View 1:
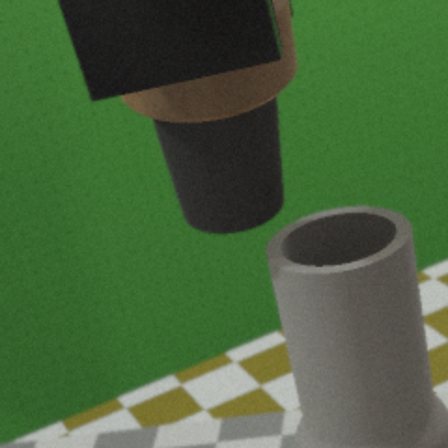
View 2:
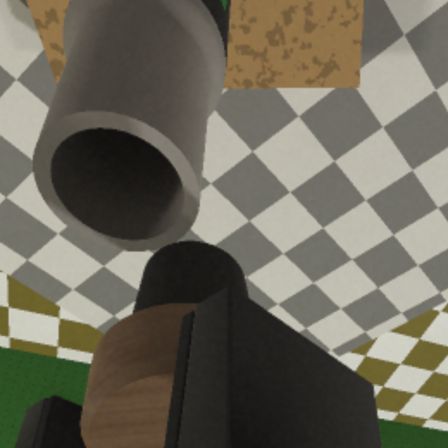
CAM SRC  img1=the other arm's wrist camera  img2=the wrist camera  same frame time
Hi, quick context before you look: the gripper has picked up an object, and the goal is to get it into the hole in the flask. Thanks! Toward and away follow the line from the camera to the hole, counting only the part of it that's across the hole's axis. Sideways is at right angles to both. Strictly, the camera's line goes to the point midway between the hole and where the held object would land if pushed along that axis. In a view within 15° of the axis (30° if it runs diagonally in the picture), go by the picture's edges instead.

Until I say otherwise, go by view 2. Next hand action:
Tilt the object's rear end 8° farther from the camera, pivoting on its leading end. Move the object 12.3 mm left and 7.8 mm closer to the camera. Then slide it straight in.
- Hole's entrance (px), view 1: (338, 238)
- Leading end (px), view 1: (233, 205)
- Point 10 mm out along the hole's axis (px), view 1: (327, 176)
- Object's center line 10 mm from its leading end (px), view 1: (221, 145)
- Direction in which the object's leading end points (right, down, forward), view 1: [0.11, 0.72, 0.68]
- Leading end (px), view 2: (195, 285)
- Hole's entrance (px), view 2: (119, 188)
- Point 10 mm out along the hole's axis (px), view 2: (109, 235)
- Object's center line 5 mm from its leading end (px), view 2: (194, 305)
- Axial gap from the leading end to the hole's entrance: 7.8 mm
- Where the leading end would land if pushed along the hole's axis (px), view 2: (198, 251)
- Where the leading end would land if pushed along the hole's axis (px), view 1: (244, 252)
